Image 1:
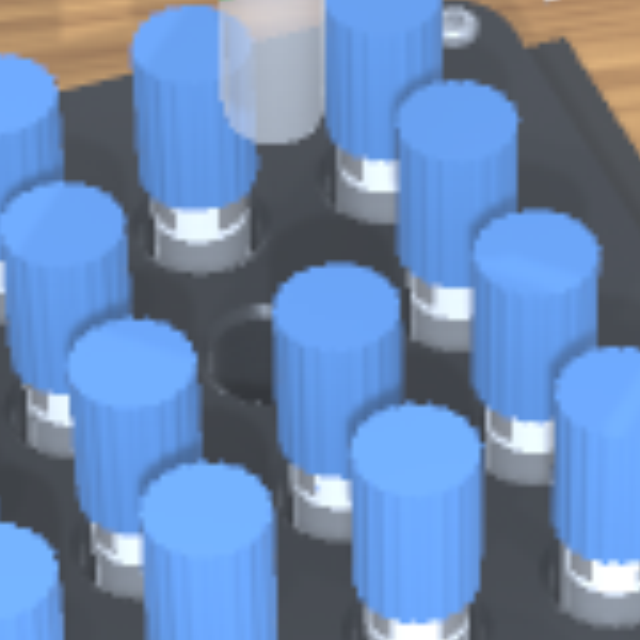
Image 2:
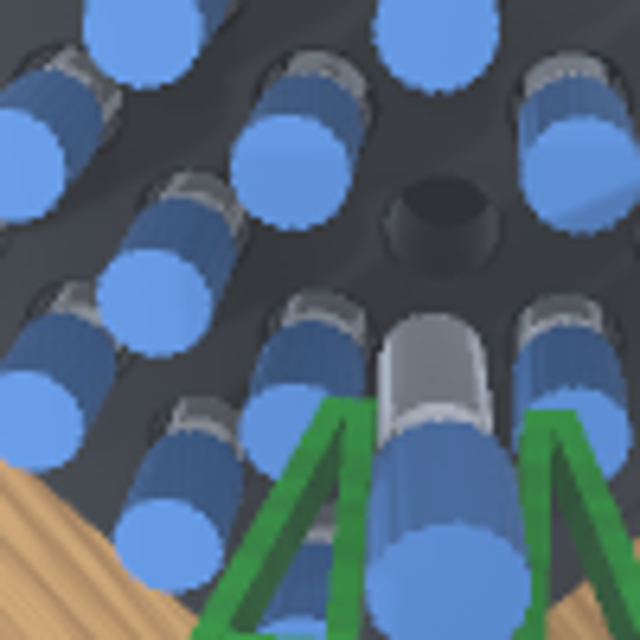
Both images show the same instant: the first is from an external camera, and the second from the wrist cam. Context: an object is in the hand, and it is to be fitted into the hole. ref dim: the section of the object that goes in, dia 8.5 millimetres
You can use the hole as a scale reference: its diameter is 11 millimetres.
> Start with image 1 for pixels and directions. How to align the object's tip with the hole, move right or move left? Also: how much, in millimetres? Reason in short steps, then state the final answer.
Leading end at (273, 115), hole at (269, 353)
Gap along the axis ≈ 28.4 mm
Pushed straight in, it lands at (282, 357)
Its miss has a component of 13.0 px right
Scale that way ≈ 11.41 px/mm
Offset = 13.0 / 11.41 = 1.1 mm
=> left, 1.1 mm
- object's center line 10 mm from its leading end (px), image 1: (273, 20)
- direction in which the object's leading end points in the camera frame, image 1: [-0.06, 0.74, 0.67]
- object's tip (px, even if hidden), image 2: (432, 354)
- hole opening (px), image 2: (442, 230)
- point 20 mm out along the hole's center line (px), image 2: (435, 304)
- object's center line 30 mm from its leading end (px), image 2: (445, 530)
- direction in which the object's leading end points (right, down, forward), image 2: [0.00, -0.20, 0.98]
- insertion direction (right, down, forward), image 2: [0.06, -0.20, 0.98]
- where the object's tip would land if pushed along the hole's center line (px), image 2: (441, 242)
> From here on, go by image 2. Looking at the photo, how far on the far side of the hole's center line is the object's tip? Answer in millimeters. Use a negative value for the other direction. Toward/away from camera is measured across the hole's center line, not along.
+1.3
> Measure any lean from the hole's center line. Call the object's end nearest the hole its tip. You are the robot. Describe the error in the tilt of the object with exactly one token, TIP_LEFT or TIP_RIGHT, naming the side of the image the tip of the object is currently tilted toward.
TIP_LEFT
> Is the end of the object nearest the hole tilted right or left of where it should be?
left
